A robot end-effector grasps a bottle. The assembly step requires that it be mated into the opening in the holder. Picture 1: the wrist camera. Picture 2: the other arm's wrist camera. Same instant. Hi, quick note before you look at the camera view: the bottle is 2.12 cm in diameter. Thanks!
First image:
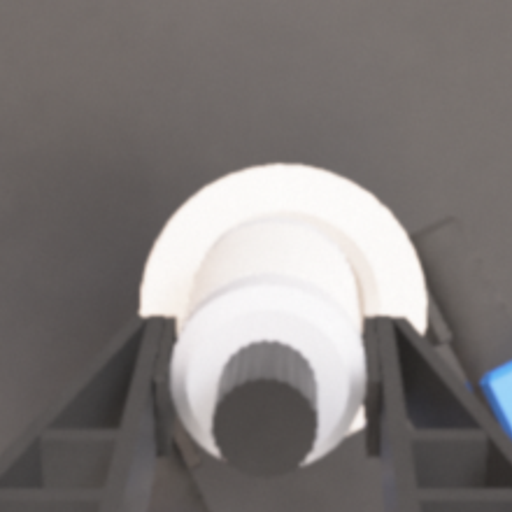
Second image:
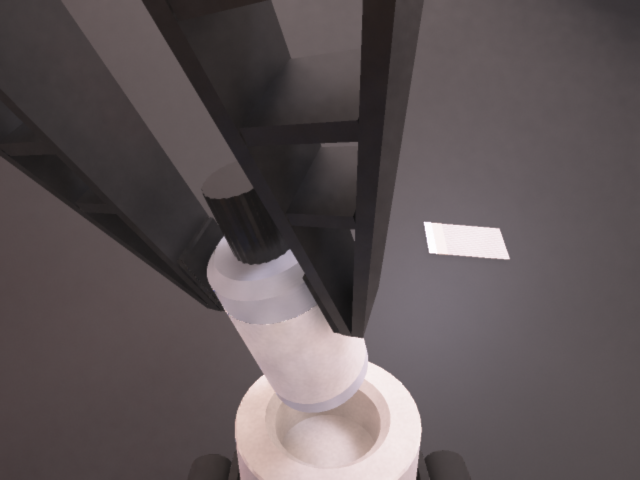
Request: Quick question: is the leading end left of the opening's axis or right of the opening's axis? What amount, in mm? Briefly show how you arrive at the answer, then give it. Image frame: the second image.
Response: Leading end at [321, 369], opening at [327, 411]
Gap along the axis ≈ 9.9 mm
Pushed straight in, it lands at [321, 404]
Its miss has a component of 6.0 px left
Scale that way ≈ 4.49 px/mm
Offset = 6.0 / 4.49 = 1.3 mm
=> Left, 1.3 mm

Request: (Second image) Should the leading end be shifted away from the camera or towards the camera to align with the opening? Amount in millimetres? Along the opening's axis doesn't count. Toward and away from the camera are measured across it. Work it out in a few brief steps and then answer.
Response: Leading end at [321, 369], opening at [327, 411]
Gap along the axis ≈ 9.9 mm
Pushed straight in, it lands at [321, 404]
Its miss has a component of 7.5 px away from the camera
Scale that way ≈ 3.48 px/mm
Offset = 7.5 / 3.48 = 2.2 mm
=> Towards, 2.2 mm

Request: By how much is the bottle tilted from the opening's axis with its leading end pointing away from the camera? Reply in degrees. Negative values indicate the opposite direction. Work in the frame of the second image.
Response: 17
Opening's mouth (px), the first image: [284, 306]
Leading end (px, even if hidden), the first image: [274, 290]
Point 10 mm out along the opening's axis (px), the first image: [290, 300]
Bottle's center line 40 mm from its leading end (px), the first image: [267, 397]
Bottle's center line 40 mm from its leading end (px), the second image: [258, 225]
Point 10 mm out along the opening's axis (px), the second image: [327, 375]
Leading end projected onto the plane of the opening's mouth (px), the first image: [269, 296]

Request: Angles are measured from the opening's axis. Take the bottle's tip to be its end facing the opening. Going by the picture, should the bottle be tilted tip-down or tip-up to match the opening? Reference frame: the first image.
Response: tip-down

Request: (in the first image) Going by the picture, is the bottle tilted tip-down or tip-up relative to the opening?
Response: tip-up
